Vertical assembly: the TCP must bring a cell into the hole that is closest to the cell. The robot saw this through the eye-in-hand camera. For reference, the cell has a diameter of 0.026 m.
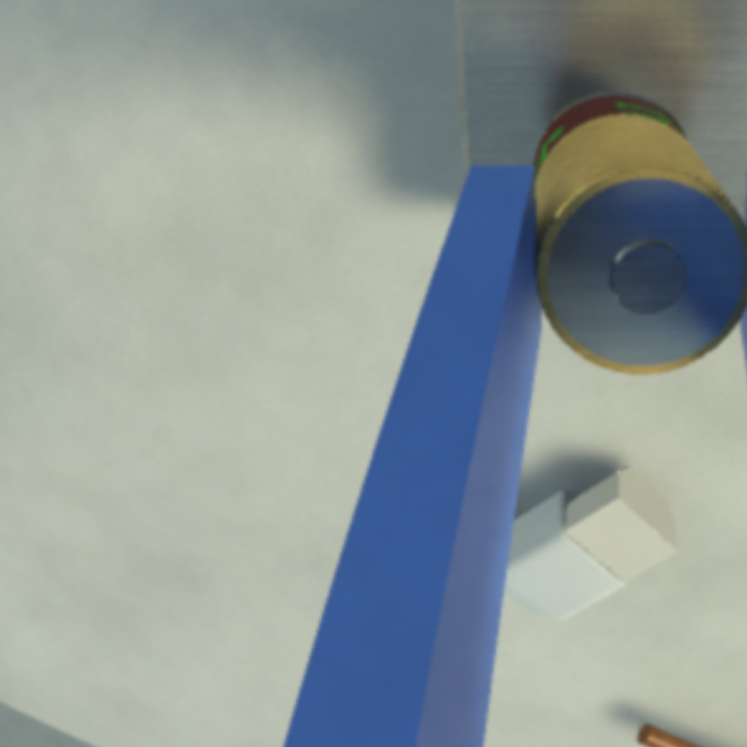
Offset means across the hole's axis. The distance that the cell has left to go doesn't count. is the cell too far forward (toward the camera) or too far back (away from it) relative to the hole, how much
too far forward, 3.0 mm
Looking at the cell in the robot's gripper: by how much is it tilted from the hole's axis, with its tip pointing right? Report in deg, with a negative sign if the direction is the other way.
-5
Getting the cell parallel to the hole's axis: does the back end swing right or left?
Left
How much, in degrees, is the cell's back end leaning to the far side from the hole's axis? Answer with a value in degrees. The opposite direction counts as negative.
-10
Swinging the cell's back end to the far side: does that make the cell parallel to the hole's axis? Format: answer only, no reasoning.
Yes
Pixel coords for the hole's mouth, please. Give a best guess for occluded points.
(614, 164)
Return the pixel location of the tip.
(613, 173)
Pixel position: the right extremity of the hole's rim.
(691, 168)
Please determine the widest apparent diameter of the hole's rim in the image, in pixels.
154 px
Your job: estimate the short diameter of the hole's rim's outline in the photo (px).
140 px
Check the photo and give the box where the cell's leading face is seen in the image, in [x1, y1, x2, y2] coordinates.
[533, 95, 691, 249]
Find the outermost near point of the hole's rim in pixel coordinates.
(618, 91)
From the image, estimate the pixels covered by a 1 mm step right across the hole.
5.8
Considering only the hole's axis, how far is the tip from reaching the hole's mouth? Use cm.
1.08 cm
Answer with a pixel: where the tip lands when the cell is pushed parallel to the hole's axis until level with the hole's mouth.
(614, 148)
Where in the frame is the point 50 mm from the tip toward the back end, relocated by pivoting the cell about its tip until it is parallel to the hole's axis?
(603, 341)
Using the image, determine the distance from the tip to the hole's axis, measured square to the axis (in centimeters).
0.30 cm
